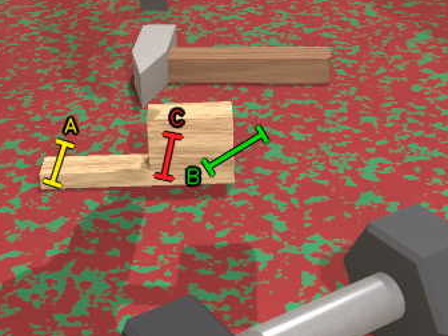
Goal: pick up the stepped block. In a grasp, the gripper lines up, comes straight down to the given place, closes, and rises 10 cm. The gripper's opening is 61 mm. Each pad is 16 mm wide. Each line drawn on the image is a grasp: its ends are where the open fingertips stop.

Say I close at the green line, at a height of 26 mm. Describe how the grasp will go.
It slips out as the fingers close.
